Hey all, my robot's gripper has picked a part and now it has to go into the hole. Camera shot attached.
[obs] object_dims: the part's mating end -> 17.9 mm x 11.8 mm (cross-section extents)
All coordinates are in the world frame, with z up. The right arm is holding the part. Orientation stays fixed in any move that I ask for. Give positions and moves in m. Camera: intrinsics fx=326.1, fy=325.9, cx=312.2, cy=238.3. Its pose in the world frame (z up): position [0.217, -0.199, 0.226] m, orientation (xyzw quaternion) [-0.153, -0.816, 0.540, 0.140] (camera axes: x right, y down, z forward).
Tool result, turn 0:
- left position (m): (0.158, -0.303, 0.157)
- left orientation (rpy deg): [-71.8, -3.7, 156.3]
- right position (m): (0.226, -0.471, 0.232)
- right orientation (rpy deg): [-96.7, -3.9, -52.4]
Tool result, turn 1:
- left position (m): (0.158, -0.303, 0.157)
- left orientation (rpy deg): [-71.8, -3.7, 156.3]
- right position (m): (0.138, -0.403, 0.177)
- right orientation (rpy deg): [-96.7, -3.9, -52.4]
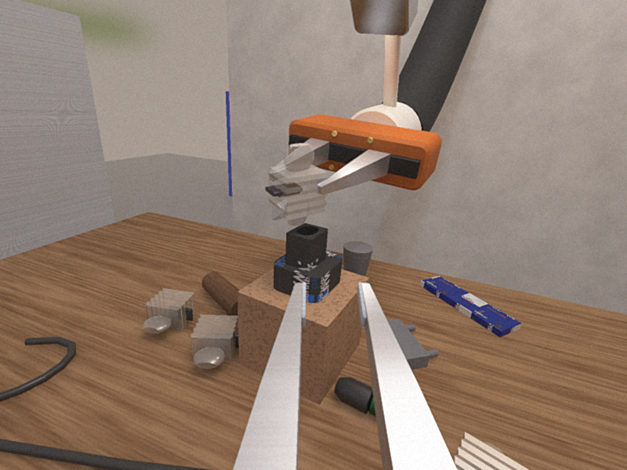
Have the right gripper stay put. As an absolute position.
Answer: (0.138, -0.403, 0.177)
